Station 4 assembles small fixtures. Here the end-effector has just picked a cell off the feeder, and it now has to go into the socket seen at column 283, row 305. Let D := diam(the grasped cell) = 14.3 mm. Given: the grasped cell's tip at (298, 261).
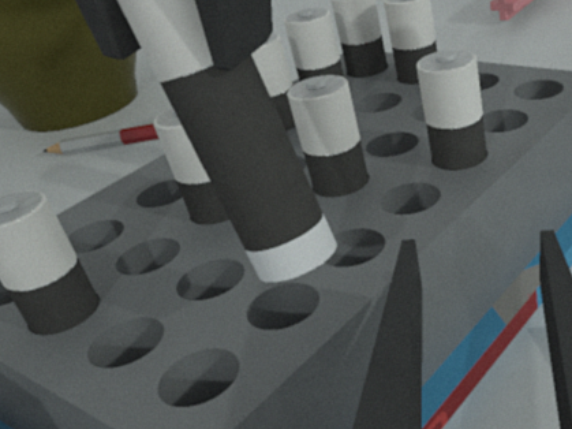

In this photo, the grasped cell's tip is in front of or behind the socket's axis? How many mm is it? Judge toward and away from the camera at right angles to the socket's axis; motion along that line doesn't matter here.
13.6 mm in front
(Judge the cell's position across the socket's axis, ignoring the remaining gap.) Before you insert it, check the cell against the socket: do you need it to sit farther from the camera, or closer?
Farther
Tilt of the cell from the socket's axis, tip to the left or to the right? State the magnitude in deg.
7.6 deg right
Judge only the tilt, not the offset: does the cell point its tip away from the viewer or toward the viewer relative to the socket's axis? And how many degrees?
12.3 deg toward
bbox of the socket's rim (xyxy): [246, 282, 319, 330]
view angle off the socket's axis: 54.7 deg
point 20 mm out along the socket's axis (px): (254, 221)
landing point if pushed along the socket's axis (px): (322, 337)
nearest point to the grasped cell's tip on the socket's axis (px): (258, 233)
